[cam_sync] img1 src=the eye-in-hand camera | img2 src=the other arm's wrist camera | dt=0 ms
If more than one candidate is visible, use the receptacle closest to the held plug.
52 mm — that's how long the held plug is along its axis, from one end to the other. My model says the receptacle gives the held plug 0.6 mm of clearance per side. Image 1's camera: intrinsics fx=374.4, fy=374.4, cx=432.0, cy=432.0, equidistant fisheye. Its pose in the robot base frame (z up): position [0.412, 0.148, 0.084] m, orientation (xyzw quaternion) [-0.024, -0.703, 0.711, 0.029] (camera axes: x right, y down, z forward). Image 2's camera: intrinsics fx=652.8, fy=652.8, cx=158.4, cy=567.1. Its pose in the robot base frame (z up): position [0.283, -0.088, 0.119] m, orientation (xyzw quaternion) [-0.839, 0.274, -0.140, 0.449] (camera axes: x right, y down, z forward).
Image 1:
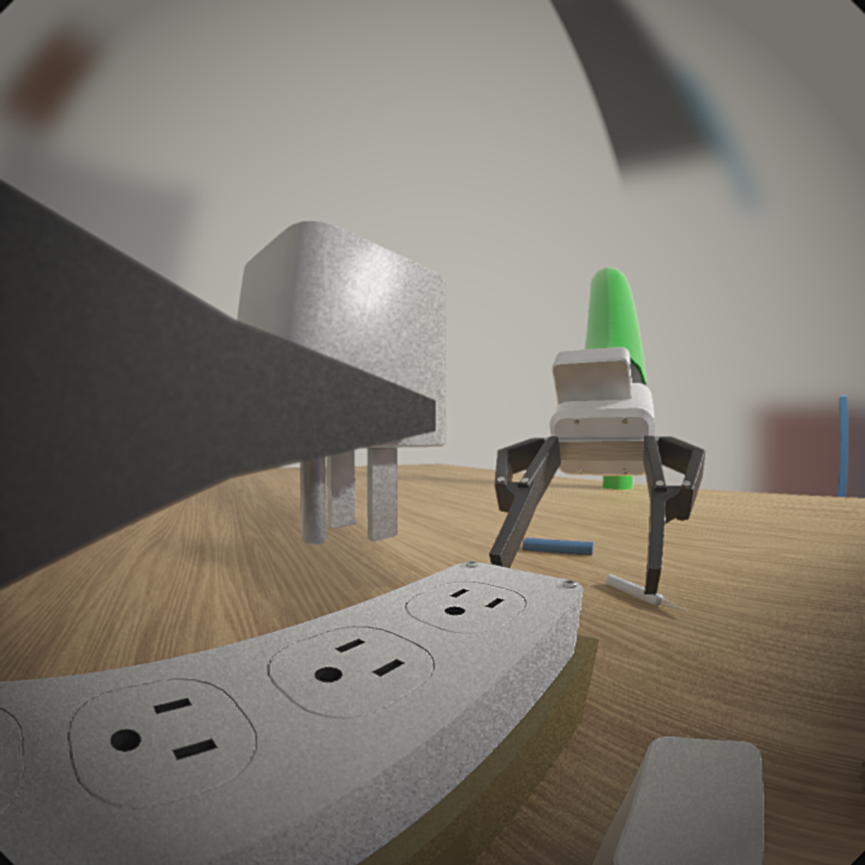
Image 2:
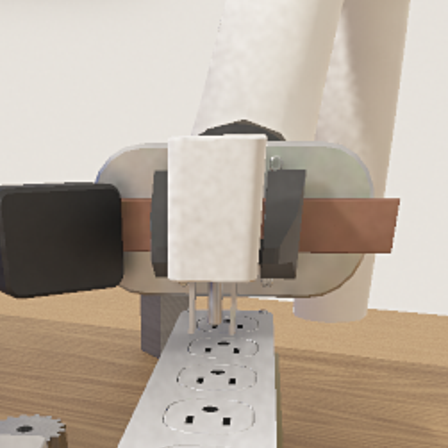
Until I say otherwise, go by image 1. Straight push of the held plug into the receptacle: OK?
Yes. It's lined up and straight, so guide it straight in.
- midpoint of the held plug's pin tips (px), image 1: (340, 536)
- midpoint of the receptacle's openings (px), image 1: (350, 664)
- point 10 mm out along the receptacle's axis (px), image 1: (347, 625)
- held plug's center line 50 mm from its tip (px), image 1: (346, 279)
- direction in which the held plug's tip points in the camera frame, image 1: [-0.01, 1.00, -0.01]
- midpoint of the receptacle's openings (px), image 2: (209, 415)
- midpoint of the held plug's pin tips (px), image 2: (213, 328)
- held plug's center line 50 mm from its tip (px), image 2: (219, 143)
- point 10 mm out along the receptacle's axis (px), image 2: (209, 386)
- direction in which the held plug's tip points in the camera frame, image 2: [0.01, 0.83, 0.56]
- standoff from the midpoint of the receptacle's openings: 29.2 mm
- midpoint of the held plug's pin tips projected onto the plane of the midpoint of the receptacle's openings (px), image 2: (210, 415)
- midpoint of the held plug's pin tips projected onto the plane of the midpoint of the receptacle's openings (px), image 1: (349, 663)
